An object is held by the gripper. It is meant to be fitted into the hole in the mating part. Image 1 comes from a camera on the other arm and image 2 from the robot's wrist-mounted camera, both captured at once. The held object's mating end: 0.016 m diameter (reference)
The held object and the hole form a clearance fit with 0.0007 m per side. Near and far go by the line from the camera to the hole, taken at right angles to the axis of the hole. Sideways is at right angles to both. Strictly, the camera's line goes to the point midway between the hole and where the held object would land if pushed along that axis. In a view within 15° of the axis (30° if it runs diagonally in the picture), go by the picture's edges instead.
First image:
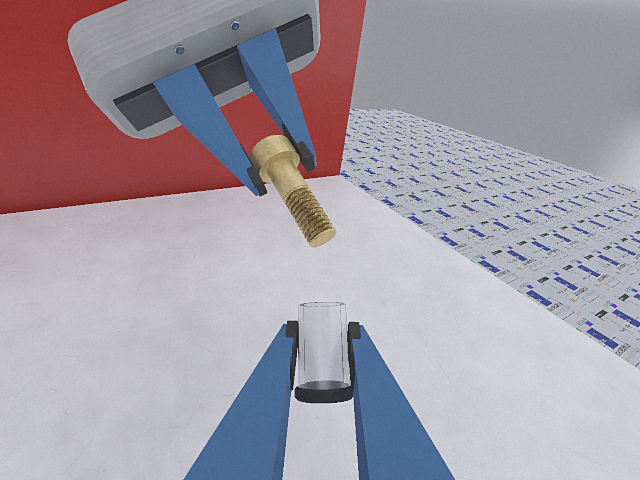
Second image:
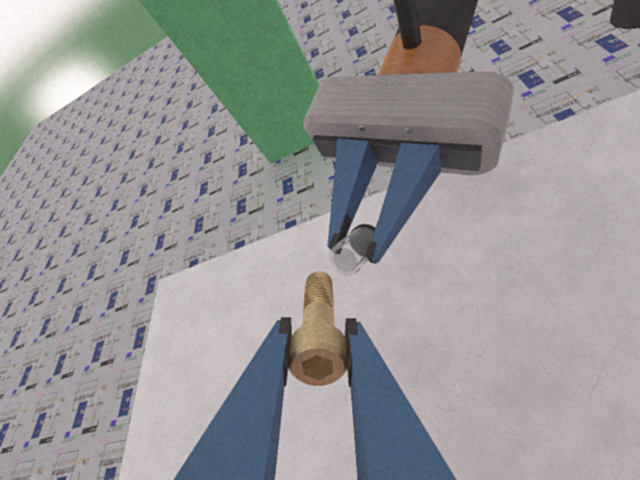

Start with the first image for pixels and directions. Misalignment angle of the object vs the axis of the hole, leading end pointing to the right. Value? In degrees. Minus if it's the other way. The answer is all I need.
28
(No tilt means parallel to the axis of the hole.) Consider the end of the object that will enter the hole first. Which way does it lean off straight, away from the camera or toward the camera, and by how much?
Toward the camera, 4°
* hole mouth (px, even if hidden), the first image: [322, 304]
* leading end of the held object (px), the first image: [323, 239]
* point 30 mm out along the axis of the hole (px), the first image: [320, 243]
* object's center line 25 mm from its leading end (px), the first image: [300, 200]
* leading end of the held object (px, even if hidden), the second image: [319, 282]
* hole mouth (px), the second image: [344, 260]
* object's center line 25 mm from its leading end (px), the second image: [318, 309]
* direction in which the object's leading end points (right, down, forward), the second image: [0.01, -0.45, 0.89]
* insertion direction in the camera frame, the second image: [0.48, -0.33, 0.81]
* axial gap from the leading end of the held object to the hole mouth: 32.3 mm
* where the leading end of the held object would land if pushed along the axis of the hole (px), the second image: [342, 260]
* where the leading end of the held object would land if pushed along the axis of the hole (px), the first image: [325, 304]
